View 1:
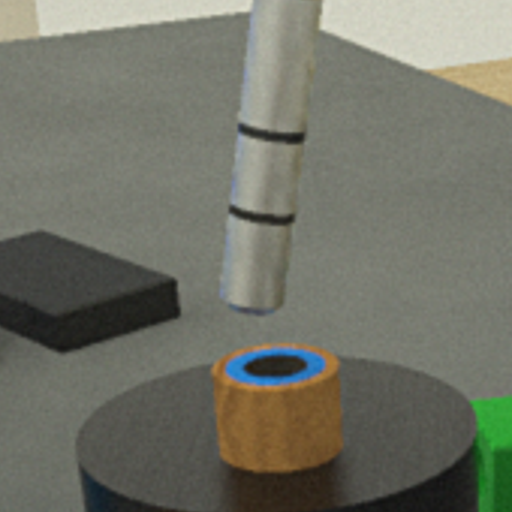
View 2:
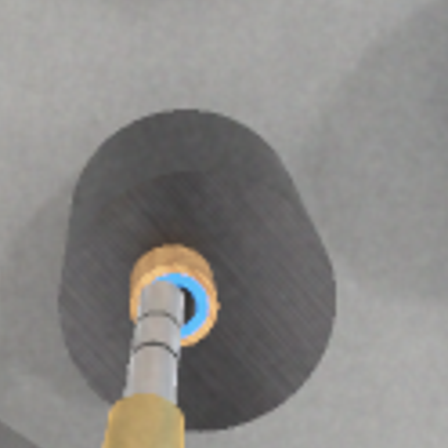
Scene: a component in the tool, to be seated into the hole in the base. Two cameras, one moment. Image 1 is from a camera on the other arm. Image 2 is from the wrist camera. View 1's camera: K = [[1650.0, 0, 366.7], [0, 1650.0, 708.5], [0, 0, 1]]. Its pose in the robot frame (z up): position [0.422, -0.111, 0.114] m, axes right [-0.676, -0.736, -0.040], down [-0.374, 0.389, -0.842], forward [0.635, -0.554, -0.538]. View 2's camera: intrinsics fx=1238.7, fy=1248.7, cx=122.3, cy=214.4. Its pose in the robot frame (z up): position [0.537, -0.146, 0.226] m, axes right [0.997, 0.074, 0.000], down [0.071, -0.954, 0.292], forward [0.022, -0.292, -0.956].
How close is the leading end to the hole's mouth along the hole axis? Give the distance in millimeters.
7.9 mm
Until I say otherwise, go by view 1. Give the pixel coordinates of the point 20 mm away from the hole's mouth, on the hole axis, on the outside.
(261, 169)
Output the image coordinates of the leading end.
(251, 308)
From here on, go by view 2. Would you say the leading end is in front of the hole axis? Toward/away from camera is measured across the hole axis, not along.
Yes
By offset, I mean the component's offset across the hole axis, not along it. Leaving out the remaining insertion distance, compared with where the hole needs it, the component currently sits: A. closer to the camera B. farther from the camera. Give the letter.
A
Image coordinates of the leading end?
(162, 296)
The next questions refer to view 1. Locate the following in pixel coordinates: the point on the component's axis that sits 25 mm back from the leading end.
(283, 40)
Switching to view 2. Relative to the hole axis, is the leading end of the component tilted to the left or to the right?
Right
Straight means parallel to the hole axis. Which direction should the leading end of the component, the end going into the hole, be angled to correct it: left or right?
left
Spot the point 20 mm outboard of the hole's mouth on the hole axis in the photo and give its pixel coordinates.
(179, 360)
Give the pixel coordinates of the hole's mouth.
(174, 306)
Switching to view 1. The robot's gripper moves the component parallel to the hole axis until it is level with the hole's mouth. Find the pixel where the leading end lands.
(257, 384)
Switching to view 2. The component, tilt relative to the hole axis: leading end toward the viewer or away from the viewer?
Toward
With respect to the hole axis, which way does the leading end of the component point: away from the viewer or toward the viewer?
Toward
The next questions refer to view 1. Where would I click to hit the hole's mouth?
(275, 366)
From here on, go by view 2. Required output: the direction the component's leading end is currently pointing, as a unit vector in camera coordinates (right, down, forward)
[0.09, -0.46, 0.88]
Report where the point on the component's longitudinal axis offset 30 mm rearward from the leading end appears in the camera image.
(146, 425)
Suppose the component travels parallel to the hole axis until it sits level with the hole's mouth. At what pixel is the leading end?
(160, 277)
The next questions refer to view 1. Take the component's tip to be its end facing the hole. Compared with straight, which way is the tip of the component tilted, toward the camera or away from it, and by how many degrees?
Toward the camera, 3°
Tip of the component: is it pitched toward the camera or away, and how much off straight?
Toward, 3°
